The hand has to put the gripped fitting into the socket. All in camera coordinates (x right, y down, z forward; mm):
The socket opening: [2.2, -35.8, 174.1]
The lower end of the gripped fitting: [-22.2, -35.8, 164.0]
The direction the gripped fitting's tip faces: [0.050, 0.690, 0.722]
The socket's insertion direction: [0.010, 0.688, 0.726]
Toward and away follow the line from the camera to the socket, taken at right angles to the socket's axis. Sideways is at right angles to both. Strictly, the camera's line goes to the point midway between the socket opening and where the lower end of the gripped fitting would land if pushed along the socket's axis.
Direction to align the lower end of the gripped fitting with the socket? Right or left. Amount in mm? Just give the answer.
right, 24.8 mm
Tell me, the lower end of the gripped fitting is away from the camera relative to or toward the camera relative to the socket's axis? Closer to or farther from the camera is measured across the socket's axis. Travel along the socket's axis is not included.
toward
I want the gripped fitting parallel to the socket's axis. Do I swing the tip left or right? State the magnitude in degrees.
left, 2°
